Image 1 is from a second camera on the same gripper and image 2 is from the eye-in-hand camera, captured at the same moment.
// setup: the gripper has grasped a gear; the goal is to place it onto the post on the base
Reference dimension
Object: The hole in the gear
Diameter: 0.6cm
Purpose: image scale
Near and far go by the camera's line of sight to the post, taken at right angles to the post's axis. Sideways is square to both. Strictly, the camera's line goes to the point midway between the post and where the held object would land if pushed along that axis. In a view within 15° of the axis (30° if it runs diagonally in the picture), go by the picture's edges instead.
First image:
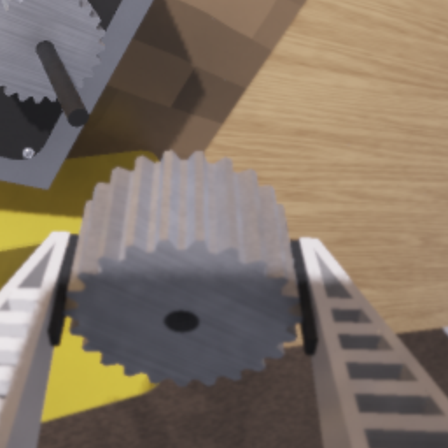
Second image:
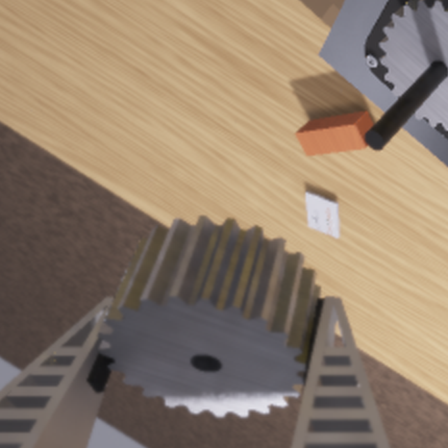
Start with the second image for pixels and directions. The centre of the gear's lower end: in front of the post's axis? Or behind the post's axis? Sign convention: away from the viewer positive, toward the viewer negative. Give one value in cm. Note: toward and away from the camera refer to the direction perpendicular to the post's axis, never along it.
0.96
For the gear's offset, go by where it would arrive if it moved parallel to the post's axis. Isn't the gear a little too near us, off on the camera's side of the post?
No
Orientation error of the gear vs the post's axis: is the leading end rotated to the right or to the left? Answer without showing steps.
Left
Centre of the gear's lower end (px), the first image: (183, 229)
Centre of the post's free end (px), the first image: (78, 118)
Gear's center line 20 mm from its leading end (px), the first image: (181, 317)
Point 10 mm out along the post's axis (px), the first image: (89, 139)
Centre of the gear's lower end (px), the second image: (229, 284)
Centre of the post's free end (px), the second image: (374, 140)
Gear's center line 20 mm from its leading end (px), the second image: (207, 359)
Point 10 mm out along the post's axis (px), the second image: (354, 162)
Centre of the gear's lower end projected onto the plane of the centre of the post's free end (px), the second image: (351, 154)
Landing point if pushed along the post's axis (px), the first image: (104, 91)
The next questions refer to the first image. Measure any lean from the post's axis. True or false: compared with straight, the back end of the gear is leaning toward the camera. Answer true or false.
true
